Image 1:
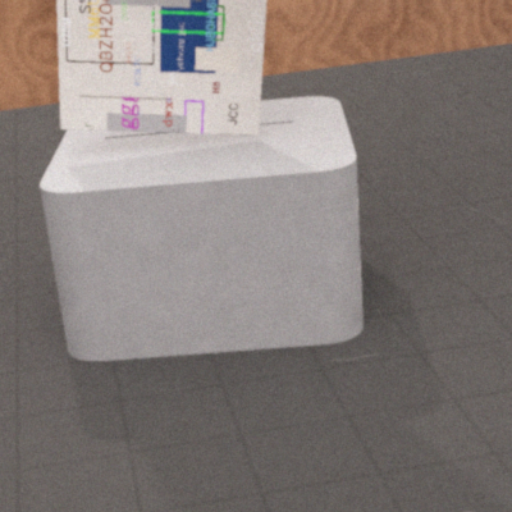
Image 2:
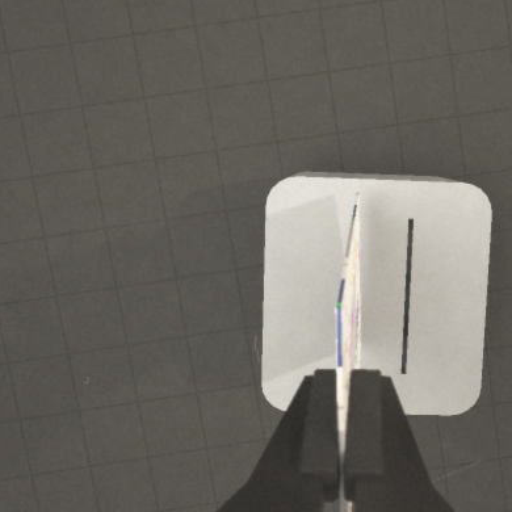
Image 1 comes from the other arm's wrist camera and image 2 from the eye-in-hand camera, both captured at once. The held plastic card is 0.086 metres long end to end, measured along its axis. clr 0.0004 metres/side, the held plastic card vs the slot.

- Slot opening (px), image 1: [198, 129]
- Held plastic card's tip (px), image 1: [159, 132]
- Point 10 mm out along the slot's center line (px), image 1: [195, 95]
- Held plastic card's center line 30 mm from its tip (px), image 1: [161, 21]
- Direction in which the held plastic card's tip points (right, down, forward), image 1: [-0.04, 0.86, 0.51]
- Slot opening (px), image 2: [407, 297]
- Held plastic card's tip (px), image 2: [358, 271]
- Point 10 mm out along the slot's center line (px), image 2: [411, 305]
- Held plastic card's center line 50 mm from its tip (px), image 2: [351, 348]
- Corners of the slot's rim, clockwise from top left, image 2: [408, 220], [413, 220], [406, 372], [401, 372]
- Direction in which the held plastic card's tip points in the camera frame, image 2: [0.04, -0.22, 0.97]
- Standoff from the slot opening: 5.0 mm
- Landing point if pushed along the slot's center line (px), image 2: [358, 268]
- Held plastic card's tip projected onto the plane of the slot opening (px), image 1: [162, 149]
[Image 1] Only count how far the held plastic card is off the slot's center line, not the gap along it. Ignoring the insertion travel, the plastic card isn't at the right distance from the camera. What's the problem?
It's too close to the camera.
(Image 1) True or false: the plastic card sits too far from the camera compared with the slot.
False
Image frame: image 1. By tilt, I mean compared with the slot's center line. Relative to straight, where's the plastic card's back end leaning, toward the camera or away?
It's leaning toward the camera.
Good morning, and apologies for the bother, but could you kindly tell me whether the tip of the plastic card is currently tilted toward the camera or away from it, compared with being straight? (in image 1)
Away
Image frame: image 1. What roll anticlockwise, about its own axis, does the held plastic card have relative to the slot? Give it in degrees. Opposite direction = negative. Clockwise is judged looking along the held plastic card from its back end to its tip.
2.9
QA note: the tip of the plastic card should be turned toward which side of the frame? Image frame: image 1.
Right
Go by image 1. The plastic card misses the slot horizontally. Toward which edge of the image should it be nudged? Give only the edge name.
right
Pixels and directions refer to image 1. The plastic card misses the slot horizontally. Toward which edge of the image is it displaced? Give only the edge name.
left
